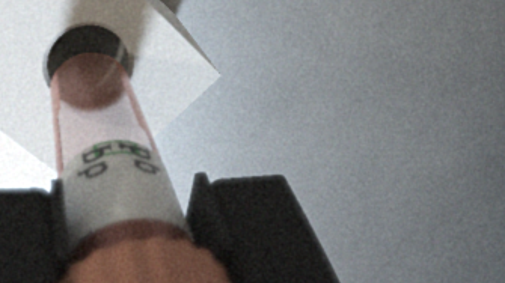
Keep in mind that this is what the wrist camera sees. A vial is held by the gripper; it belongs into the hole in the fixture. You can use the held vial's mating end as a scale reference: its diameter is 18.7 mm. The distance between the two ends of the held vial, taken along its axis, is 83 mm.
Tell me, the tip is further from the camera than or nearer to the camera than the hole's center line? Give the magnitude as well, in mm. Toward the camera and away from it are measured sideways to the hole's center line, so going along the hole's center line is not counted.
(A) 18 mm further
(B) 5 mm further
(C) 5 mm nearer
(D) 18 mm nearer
B

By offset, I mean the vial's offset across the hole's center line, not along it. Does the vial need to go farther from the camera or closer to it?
Closer to the camera, by 5 mm.

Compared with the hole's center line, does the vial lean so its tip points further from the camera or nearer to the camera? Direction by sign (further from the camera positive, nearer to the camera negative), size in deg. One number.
3

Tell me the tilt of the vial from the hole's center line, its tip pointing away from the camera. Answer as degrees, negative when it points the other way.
3

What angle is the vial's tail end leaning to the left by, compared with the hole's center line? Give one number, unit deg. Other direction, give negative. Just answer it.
0

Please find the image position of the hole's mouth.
(88, 65)

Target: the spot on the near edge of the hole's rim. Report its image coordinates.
(78, 28)

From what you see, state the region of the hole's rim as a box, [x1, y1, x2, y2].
[47, 26, 129, 102]

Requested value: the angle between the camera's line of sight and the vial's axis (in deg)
25°

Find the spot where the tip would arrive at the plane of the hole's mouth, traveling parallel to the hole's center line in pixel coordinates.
(89, 85)

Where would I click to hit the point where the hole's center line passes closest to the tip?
(89, 68)
